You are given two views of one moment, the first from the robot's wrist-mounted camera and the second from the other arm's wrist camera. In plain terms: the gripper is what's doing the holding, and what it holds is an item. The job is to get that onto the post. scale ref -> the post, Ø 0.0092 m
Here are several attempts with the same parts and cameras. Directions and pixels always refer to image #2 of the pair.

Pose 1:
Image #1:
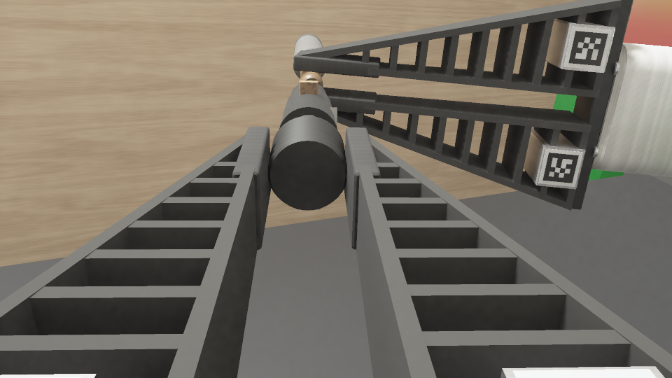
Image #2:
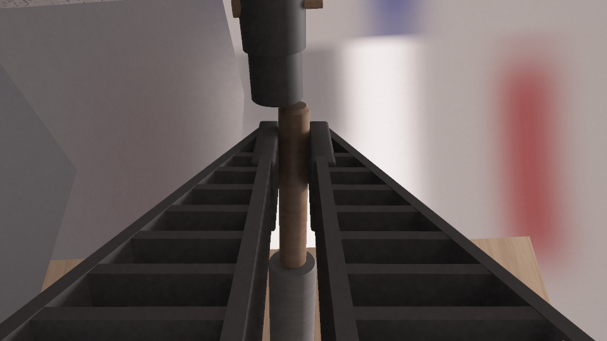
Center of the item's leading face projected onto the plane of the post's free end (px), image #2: x=277, y=103
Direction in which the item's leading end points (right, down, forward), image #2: [0.03, 0.87, 0.49]

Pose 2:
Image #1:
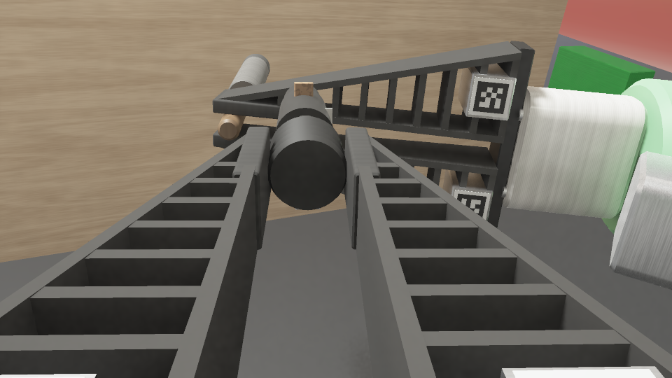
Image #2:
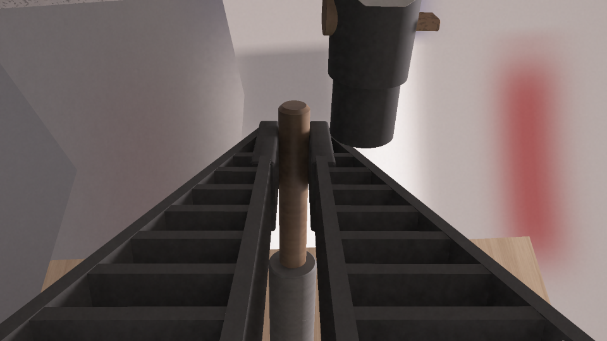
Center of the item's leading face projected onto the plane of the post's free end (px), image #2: x=359, y=154
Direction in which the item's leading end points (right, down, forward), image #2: [-0.04, 0.85, 0.53]
